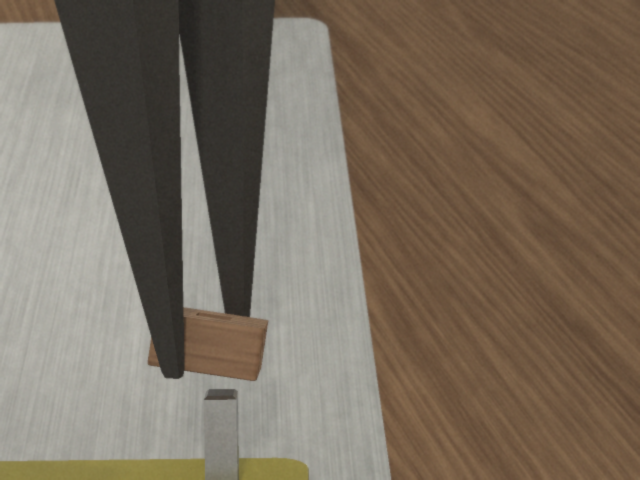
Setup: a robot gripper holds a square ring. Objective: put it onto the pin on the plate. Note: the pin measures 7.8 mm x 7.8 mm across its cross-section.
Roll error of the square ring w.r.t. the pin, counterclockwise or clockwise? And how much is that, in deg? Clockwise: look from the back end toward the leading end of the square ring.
Clockwise, 1 degree

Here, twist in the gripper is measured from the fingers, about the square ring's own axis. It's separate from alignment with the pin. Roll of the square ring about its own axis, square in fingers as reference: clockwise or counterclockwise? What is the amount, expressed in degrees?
Counterclockwise, 23 degrees

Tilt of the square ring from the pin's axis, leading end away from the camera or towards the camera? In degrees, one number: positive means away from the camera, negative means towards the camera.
-6

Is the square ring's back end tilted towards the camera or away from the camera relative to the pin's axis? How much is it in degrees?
Away, 6 degrees

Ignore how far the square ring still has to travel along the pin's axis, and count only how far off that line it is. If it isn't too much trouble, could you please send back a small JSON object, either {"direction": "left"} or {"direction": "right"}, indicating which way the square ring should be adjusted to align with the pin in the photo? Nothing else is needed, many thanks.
{"direction": "right"}

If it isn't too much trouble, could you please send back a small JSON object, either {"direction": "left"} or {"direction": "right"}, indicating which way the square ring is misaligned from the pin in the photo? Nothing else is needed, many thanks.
{"direction": "left"}
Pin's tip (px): (220, 392)
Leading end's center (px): (206, 366)
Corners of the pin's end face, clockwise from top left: (209, 389), (234, 388), (233, 395), (207, 395)
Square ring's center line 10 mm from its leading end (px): (212, 326)
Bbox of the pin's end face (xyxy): [207, 388, 234, 395]
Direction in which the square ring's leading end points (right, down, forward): [-0.15, 0.99, 0.01]
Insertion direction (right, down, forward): [0.00, 0.99, 0.13]
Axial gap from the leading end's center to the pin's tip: 5.8 mm
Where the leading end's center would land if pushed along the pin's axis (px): (206, 390)
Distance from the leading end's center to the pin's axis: 4.1 mm
